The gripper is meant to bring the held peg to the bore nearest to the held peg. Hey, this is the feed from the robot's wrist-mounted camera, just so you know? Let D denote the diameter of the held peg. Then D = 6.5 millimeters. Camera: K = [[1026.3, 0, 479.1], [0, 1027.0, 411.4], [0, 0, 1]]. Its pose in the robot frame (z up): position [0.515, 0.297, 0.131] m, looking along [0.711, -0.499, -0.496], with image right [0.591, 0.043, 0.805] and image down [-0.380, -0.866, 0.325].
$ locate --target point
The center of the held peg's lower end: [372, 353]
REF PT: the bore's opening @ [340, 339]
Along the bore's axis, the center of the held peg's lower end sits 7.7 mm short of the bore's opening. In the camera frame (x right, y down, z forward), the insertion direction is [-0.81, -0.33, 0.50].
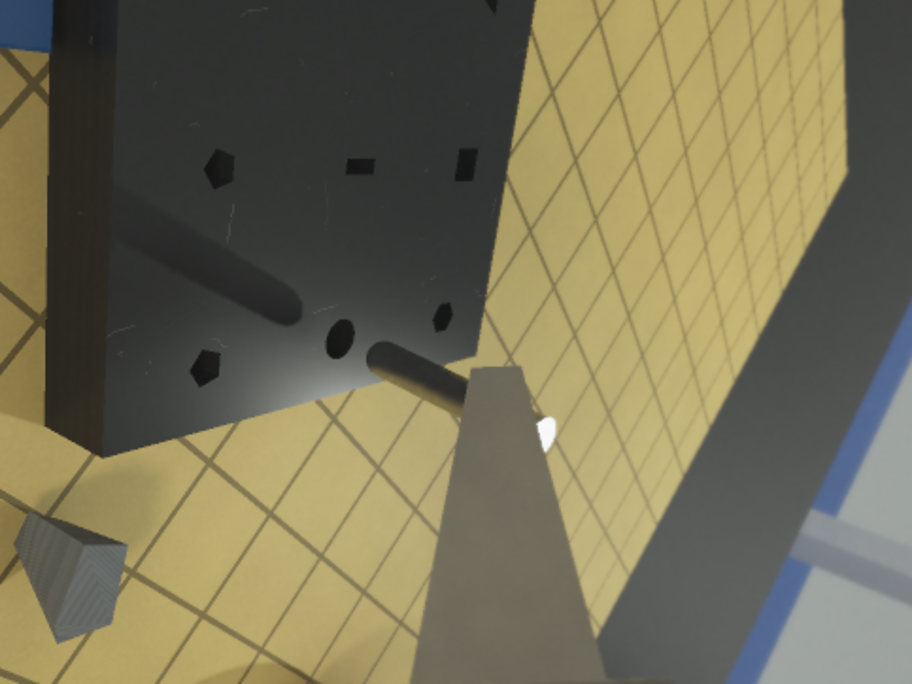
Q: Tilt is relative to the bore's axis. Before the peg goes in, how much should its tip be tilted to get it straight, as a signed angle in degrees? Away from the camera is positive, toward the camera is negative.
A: -5.1°
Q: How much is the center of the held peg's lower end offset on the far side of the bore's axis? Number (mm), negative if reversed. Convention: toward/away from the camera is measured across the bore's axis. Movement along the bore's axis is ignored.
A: 0.2
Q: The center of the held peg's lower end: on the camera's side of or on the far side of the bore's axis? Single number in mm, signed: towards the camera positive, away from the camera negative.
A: -0.2
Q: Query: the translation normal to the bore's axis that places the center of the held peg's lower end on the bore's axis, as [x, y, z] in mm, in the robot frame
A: [0.0, 0.3, 0.0]
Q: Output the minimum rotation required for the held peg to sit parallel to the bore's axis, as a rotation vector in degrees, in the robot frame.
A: [0, 6, 0]
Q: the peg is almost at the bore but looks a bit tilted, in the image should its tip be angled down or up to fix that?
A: its tip should be angled down.
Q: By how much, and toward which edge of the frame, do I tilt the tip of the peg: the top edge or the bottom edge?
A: 3.6° toward the bottom edge
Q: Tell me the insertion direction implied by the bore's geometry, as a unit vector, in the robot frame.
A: [0.00, 0.00, -1.00]
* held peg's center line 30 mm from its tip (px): [498, 415]
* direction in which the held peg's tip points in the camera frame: [-0.74, -0.37, 0.57]
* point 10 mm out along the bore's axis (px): [382, 355]
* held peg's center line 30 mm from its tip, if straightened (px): [510, 407]
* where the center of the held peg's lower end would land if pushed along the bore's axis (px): [340, 340]
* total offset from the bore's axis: 0.3 mm
